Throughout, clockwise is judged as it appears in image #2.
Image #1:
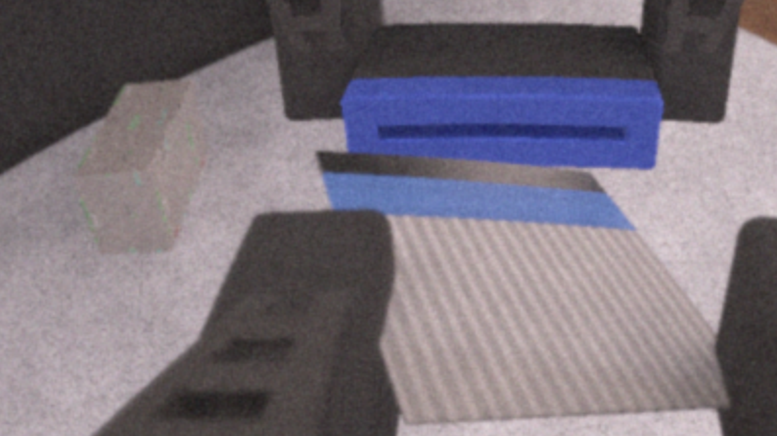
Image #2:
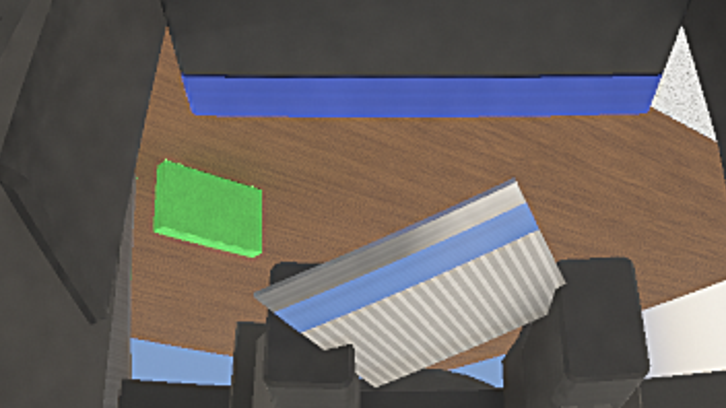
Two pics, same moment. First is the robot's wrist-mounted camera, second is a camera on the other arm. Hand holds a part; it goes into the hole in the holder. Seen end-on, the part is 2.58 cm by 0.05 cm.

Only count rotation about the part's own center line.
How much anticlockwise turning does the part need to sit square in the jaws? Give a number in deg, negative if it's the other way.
-17
